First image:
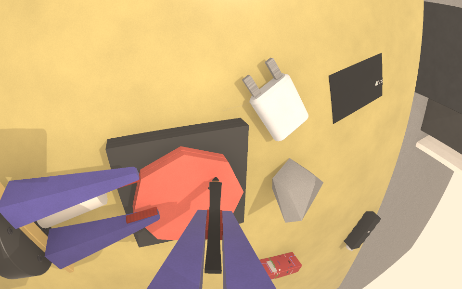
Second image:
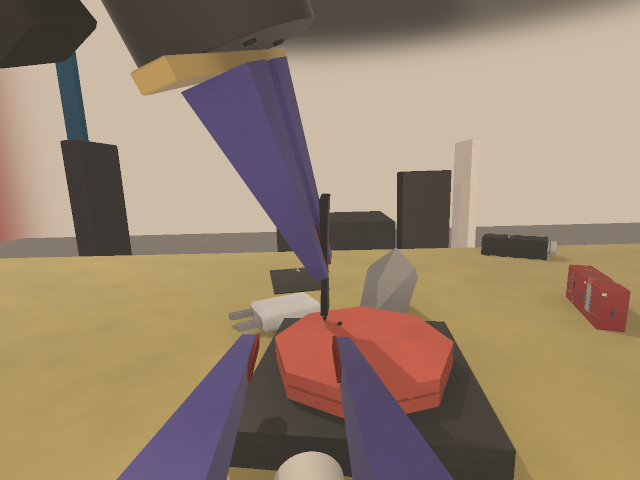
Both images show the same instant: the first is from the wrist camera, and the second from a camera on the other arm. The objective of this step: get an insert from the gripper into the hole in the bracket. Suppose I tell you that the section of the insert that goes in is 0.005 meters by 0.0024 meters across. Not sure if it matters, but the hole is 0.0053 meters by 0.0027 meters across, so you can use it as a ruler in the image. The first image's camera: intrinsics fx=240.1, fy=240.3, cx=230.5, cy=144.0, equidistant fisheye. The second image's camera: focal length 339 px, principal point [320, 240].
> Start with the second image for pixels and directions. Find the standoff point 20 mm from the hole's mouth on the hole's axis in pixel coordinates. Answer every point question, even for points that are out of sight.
[338, 289]
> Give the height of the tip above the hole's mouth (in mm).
1 mm
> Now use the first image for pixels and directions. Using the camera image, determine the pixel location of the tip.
[215, 177]
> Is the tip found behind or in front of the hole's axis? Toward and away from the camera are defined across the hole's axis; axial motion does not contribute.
in front
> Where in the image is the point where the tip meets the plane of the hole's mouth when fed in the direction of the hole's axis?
[215, 177]
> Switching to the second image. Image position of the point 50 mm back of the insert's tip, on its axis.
[324, 243]
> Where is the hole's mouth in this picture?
[339, 323]
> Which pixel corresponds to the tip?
[324, 319]
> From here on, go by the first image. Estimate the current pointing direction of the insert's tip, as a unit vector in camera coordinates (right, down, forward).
[-0.03, -0.54, 0.84]
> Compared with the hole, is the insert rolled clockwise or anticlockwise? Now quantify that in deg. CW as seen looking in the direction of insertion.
Can't tell exactly from this view: somewhere between 20° clockwise and 15° anticlockwise. I'd look again from closer, or from another side.
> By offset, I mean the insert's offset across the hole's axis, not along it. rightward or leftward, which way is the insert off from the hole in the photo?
rightward
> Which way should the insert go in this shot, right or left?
It should go left.
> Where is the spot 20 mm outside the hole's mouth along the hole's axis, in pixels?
[220, 205]
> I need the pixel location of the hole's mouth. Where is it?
[211, 187]
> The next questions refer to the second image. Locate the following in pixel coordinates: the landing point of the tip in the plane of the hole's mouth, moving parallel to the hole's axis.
[324, 320]
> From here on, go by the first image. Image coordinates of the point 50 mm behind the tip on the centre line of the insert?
[214, 233]
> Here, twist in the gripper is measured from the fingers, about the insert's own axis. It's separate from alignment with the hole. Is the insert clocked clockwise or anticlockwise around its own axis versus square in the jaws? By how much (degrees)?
Unclear from this view: somewhere between 14° clockwise and 21° anticlockwise. A closer look or another angle would help.
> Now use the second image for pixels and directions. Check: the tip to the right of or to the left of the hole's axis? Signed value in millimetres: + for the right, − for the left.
-8
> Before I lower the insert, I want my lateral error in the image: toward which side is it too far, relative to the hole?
The left.
